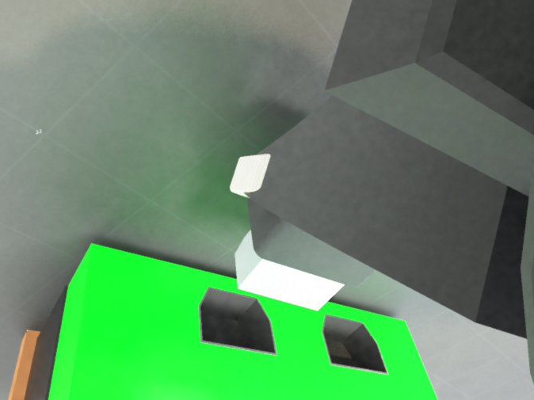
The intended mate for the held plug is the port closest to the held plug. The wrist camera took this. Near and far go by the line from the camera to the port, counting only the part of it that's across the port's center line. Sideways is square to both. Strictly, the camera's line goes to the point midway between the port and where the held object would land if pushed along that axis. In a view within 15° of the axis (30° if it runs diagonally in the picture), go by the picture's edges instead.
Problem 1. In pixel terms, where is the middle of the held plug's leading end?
(274, 272)
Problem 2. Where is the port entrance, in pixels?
(236, 319)
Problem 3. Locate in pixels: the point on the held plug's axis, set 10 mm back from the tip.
(299, 243)
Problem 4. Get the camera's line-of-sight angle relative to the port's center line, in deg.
45 degrees
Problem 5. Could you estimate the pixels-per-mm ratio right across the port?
4.0
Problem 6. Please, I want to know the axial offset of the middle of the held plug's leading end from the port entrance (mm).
23 mm
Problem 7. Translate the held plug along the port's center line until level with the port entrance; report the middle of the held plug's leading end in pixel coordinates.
(224, 327)
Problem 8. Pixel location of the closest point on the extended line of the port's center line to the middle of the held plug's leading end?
(285, 265)
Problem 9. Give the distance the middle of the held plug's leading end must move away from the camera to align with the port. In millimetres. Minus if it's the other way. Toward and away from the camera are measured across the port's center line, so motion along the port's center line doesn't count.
5
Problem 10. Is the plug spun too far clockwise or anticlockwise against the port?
clockwise
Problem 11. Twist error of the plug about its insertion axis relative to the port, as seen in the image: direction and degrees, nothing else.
clockwise 2°
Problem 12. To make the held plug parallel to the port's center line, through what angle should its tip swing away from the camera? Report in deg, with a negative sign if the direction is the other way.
0
